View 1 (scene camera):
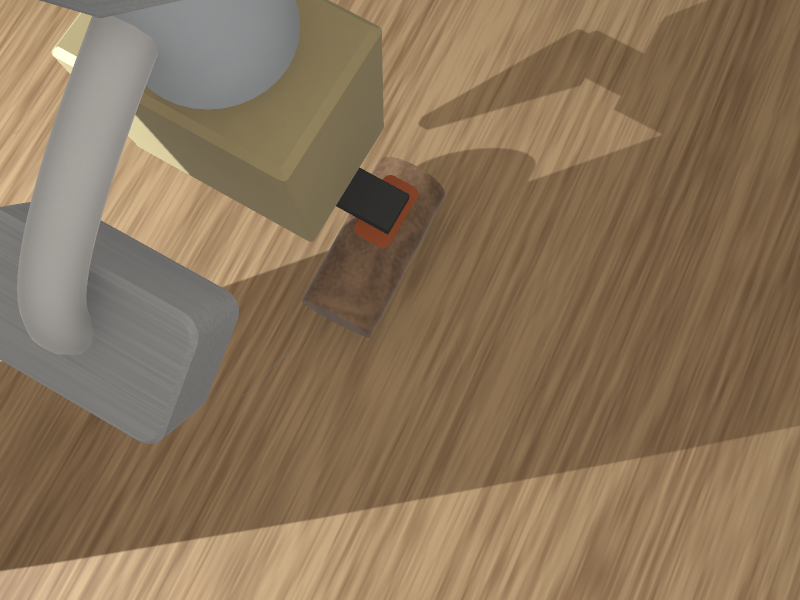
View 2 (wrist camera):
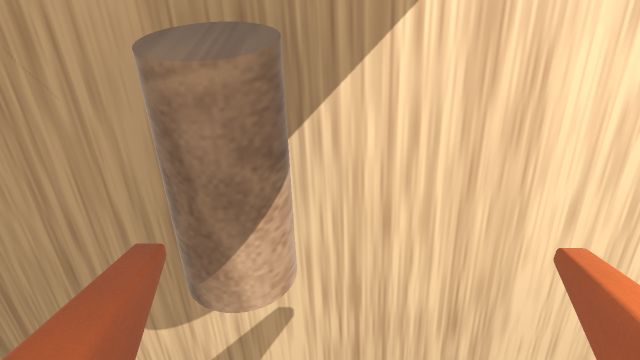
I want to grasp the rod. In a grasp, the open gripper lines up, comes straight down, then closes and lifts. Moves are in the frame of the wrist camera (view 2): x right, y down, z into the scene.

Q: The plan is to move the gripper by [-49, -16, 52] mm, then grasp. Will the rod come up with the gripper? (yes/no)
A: yes
